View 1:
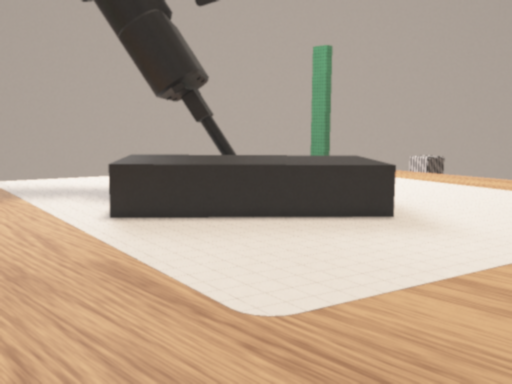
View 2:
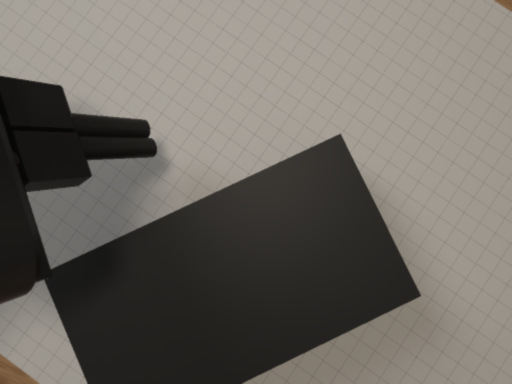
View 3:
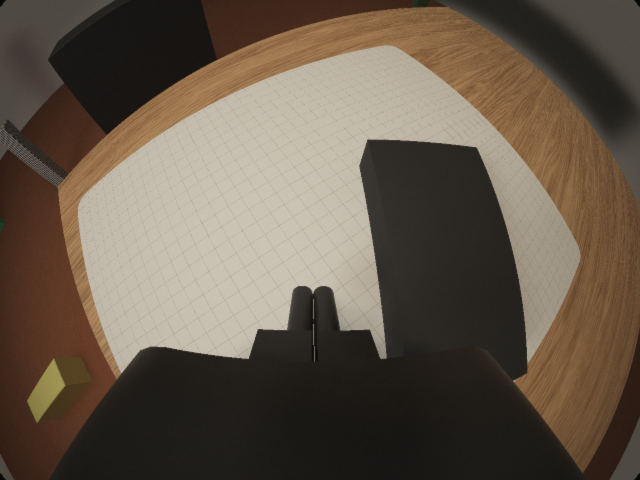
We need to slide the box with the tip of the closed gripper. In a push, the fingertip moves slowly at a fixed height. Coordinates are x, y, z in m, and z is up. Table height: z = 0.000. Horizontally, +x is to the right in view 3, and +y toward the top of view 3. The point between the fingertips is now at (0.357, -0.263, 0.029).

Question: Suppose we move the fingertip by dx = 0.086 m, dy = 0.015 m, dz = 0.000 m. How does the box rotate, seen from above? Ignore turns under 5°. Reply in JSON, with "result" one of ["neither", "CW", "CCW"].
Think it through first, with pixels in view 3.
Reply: The push goes from (312, 294) to (444, 267).
In view 3, it goes mostly right.
The center of mass is at (450, 264). Projected to the push's height, it's at (458, 261).
The push's line passes through the center of mass.
Pushing right, through the center of mass, slides it with almost no turn.
Answer: {"result": "neither"}

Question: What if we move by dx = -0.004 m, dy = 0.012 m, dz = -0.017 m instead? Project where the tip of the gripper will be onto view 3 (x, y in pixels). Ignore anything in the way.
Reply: (306, 277)

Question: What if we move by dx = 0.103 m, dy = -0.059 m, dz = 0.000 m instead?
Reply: (468, 373)
